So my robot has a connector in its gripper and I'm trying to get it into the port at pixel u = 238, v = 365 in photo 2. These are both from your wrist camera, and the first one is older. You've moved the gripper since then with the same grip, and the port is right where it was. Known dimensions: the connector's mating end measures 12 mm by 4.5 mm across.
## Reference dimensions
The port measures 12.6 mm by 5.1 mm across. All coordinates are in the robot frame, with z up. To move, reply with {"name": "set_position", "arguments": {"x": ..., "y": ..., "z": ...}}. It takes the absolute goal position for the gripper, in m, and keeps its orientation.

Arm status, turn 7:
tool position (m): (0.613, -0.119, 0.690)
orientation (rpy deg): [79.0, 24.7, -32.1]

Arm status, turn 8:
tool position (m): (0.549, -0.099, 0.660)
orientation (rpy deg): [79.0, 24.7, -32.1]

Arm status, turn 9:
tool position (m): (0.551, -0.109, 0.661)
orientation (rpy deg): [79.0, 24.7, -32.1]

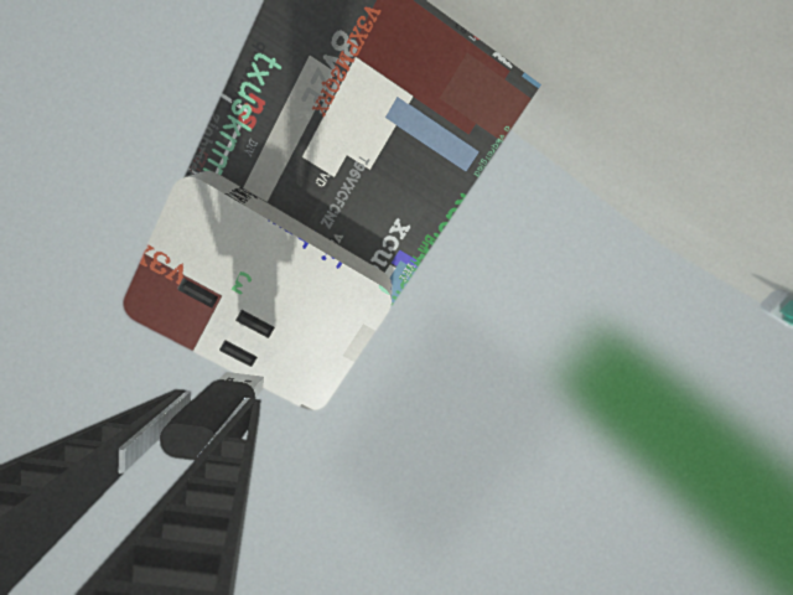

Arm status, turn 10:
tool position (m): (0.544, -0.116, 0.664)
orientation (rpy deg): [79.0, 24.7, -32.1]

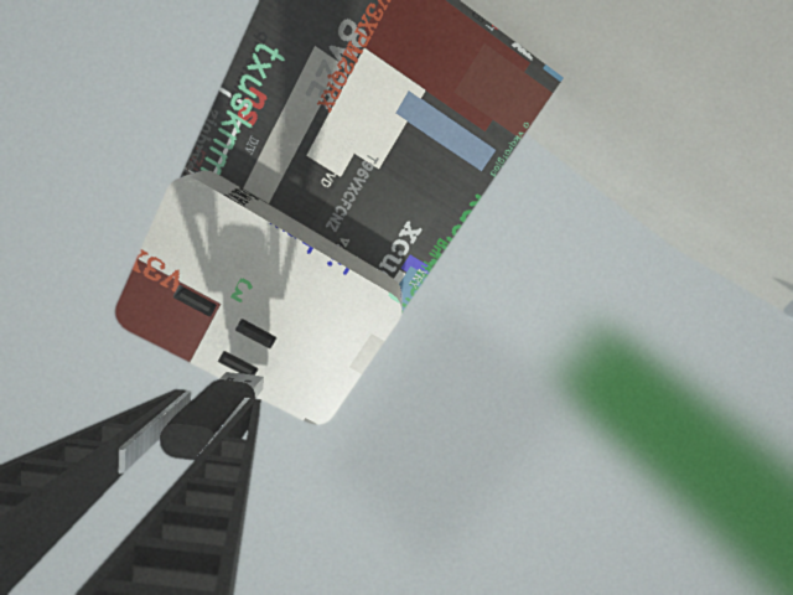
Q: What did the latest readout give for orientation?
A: [79.0, 24.7, -32.1]

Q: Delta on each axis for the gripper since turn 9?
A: (-0.007, -0.007, 0.003)
